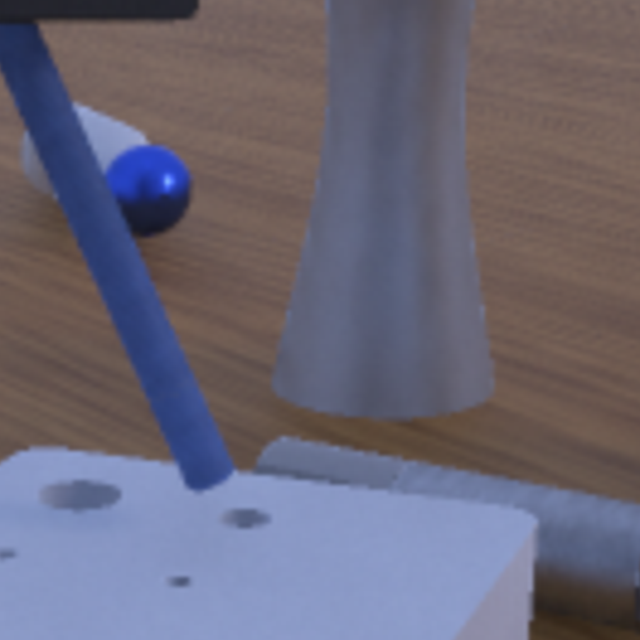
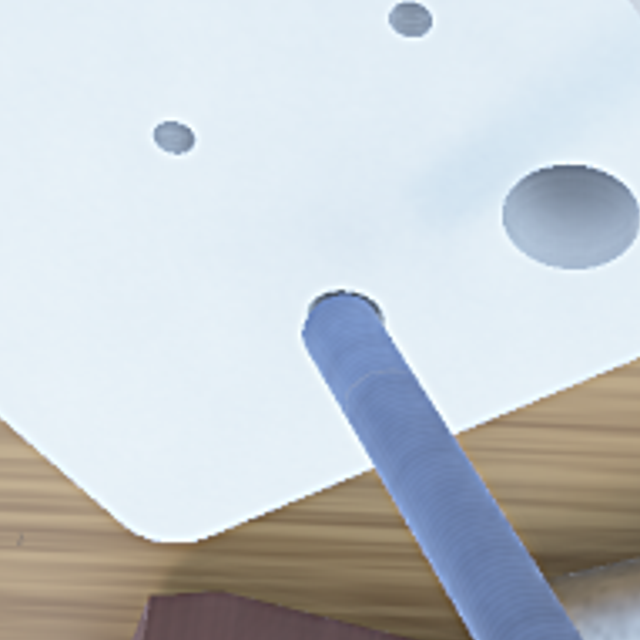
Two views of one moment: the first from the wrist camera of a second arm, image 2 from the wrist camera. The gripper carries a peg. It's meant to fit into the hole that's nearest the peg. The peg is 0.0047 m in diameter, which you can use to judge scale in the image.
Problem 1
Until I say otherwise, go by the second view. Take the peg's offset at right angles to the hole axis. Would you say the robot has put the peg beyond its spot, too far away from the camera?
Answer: No
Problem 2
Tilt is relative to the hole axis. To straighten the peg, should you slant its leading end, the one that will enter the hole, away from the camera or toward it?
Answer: toward
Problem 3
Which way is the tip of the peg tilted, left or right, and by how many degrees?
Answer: Left, 21 degrees
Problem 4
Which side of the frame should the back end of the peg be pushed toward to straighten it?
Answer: Left
